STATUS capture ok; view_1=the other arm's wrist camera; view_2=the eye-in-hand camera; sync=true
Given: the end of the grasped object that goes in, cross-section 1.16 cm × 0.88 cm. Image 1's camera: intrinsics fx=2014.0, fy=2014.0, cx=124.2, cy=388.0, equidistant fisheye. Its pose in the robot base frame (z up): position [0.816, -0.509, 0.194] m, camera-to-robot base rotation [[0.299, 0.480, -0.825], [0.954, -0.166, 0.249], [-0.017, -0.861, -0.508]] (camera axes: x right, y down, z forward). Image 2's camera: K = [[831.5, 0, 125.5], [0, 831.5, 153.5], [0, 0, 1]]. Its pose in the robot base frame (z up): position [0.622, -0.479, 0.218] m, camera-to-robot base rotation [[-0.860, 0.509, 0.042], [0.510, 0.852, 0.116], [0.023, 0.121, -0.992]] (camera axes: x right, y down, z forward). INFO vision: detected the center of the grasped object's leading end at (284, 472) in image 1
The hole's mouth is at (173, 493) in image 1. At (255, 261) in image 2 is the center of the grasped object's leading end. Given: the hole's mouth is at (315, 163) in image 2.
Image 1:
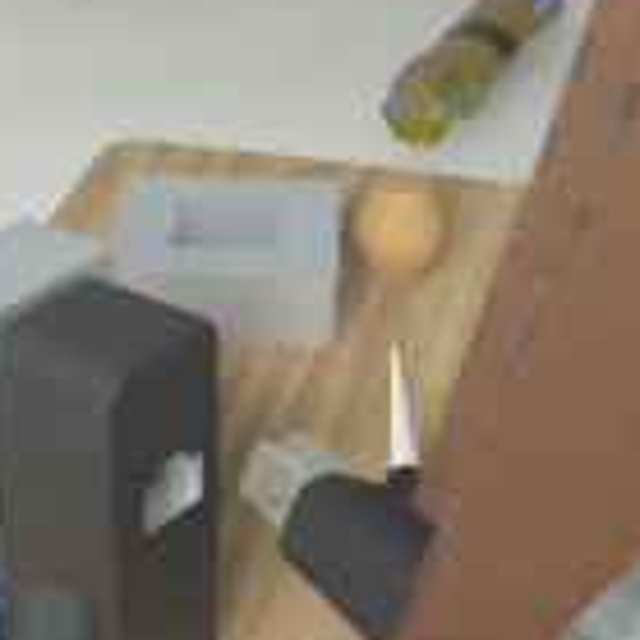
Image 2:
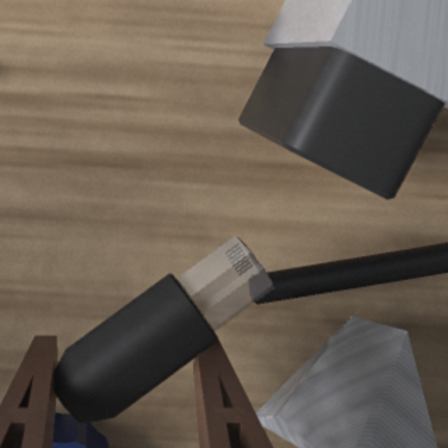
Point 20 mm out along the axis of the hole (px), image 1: (290, 544)
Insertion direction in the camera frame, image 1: [-0.77, -0.31, 0.56]
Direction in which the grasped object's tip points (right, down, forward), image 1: [-0.37, -0.37, 0.85]
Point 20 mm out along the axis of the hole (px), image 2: (273, 243)
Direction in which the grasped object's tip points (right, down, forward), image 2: [0.81, -0.58, 0.05]
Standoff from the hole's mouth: 22.9 mm
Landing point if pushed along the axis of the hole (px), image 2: (308, 160)
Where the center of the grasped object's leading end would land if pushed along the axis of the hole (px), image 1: (144, 414)
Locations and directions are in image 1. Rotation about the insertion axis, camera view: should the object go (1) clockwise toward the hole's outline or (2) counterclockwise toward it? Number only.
2
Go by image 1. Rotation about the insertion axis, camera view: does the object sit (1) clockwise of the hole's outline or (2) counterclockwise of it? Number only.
1
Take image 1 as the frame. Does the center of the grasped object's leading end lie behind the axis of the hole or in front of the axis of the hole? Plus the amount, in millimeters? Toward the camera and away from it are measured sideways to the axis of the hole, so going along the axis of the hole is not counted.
In front, 14.6 mm
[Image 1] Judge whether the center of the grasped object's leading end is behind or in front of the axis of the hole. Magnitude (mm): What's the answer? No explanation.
In front, 14.6 mm
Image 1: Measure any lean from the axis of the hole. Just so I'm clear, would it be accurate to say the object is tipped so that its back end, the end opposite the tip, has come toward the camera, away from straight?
Yes
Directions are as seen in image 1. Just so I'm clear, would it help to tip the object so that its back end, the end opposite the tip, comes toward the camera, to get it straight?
No
